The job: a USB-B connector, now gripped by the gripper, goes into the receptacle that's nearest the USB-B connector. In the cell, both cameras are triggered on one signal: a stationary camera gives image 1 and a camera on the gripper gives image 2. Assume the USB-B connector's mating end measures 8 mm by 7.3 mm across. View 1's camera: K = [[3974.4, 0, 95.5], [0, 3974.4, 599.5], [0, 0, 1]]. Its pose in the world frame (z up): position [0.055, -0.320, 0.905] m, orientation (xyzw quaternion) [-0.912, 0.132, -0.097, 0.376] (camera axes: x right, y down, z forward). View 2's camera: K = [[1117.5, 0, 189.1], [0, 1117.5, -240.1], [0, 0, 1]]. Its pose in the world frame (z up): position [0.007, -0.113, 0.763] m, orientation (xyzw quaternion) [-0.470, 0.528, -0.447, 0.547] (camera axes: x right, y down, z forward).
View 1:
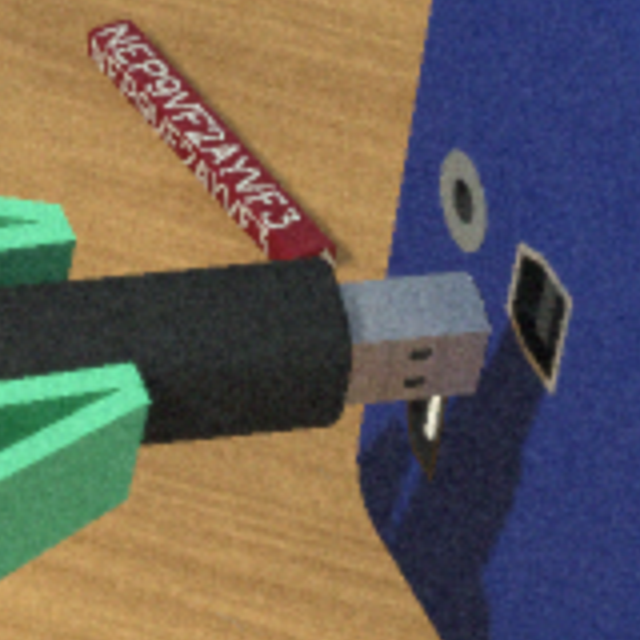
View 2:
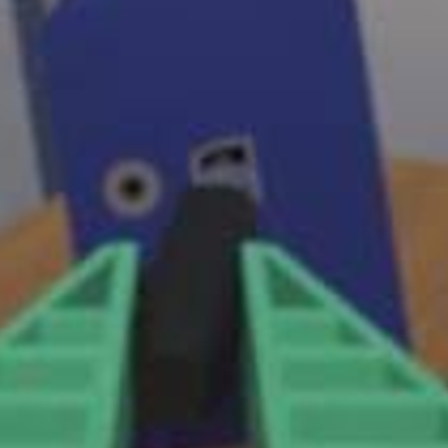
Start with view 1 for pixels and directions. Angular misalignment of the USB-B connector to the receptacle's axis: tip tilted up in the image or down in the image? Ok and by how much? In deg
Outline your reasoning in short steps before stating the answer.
Tip at (474, 327)
30 mm back along its center line: (114, 362)
If it were straight, that would be at (132, 393)
The difference has a component of 34.3 px up in the image
At about 12.57 px/mm, that's 34.3 / 12.57 = 2.7 mm
Its tail end leans asin(2.7 / 30) = 5° that way, so its tip points down in the image
So: down, 5°
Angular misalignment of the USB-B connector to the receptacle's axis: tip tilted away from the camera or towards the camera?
towards
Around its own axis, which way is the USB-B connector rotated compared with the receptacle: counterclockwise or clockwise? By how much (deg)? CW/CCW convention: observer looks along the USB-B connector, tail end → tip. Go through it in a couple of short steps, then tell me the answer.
Across its tip, its midline runs from (464, 293) to (485, 361)
Matched to the receptacle, that would run from (463, 298) to (486, 356)
So it's rolled about 9° clockwise
So: clockwise, 9°
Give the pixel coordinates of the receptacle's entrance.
(537, 311)
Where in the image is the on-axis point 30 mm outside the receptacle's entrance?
(199, 377)
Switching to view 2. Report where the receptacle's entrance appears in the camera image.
(225, 173)
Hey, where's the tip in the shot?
(228, 188)
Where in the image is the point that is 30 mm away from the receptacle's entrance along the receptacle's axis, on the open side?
(232, 258)
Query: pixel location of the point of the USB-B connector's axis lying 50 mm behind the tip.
(171, 388)
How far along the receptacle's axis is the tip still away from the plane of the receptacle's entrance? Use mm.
5.8 mm
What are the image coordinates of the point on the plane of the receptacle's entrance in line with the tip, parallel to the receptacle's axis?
(226, 174)
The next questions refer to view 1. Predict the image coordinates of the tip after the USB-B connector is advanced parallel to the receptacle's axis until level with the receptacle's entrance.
(538, 314)
